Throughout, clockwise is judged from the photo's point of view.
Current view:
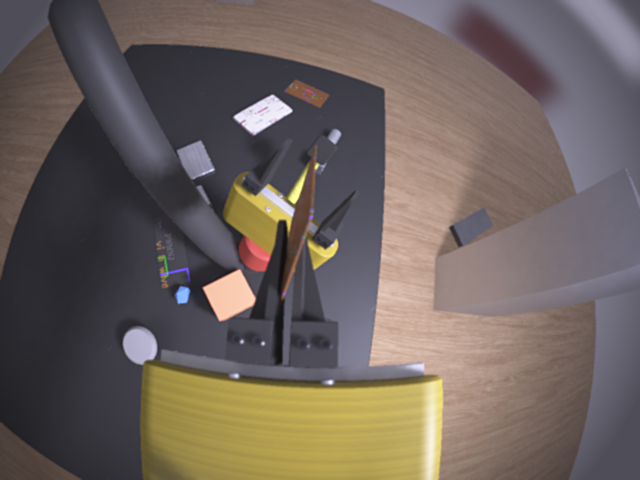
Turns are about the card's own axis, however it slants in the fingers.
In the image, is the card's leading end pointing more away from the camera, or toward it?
away

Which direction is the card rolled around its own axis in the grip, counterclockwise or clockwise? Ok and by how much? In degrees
clockwise, 19°
